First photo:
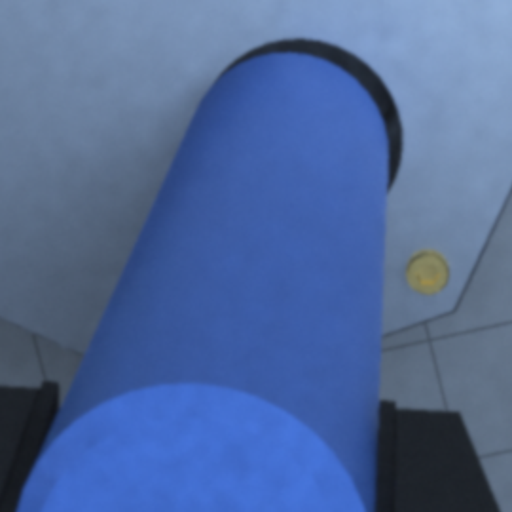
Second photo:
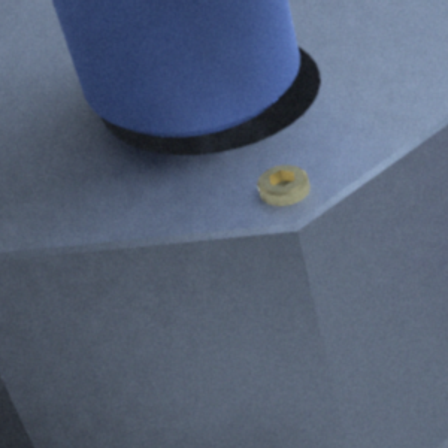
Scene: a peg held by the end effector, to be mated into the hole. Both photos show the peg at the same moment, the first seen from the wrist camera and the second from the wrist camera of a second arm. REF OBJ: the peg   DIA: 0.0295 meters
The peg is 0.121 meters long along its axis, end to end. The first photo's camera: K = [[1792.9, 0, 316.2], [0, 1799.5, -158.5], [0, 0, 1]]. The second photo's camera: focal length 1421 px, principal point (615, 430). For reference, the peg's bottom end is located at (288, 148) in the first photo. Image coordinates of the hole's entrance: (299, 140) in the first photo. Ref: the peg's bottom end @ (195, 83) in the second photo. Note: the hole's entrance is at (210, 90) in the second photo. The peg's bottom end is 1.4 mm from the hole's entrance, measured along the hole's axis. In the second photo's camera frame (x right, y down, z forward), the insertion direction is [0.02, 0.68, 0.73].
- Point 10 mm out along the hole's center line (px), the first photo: (295, 159)
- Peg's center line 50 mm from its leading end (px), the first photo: (260, 265)
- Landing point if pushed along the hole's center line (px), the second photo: (198, 92)
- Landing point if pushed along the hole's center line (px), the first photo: (288, 145)
